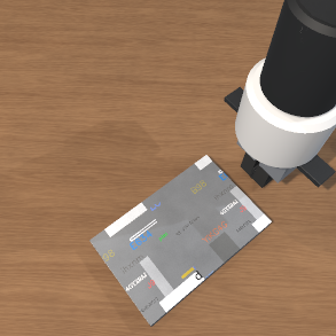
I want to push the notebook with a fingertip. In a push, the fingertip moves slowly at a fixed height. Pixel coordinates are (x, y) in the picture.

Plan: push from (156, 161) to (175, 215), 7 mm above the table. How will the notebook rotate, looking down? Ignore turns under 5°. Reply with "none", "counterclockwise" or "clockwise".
none
